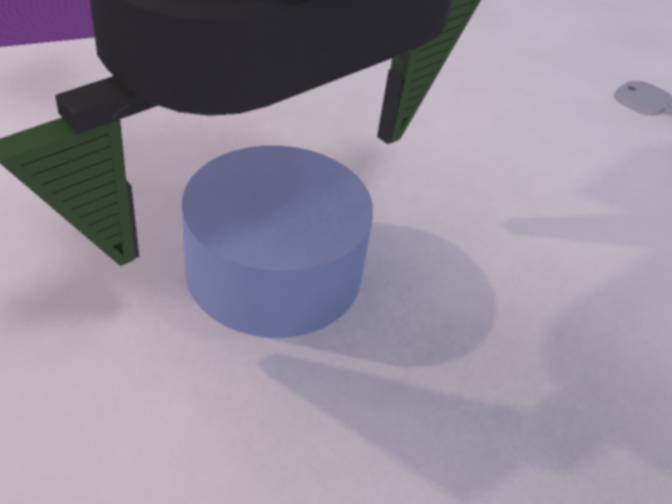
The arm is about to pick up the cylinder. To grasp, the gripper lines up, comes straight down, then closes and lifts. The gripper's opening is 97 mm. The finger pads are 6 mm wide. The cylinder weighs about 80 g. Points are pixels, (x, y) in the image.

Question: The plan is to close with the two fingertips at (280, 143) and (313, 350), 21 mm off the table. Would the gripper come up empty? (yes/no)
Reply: no
